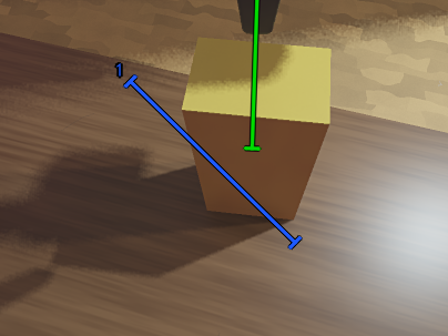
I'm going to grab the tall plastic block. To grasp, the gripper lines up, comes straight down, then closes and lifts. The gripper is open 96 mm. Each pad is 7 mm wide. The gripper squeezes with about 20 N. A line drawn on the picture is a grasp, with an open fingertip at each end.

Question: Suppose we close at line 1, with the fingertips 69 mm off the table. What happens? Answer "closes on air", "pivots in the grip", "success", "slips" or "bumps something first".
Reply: slips
